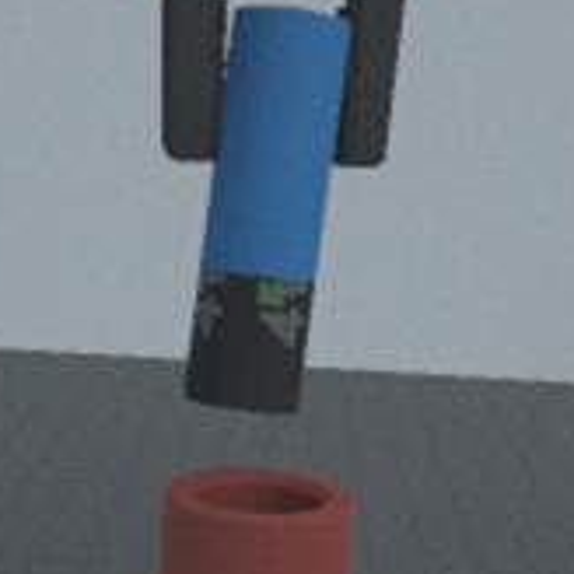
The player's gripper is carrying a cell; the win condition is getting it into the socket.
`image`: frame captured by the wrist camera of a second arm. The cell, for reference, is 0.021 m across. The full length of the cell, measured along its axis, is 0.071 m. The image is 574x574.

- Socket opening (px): (258, 492)
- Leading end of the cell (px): (239, 406)
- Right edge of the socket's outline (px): (323, 496)
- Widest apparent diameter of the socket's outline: 130 px
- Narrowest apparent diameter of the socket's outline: 36 px
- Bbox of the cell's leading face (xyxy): [182, 396, 297, 416]
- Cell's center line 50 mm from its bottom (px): (277, 128)
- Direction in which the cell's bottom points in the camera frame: [-0.13, 0.99, 0.05]
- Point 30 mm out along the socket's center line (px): (268, 319)
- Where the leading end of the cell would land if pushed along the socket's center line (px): (236, 469)
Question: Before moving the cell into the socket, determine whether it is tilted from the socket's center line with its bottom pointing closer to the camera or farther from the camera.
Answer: Closer
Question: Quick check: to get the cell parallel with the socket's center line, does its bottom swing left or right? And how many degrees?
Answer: Right, 5°
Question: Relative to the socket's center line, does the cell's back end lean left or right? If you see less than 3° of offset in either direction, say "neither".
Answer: Right
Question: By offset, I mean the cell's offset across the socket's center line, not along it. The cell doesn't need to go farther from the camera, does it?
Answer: No, it doesn't.
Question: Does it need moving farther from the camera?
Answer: No.
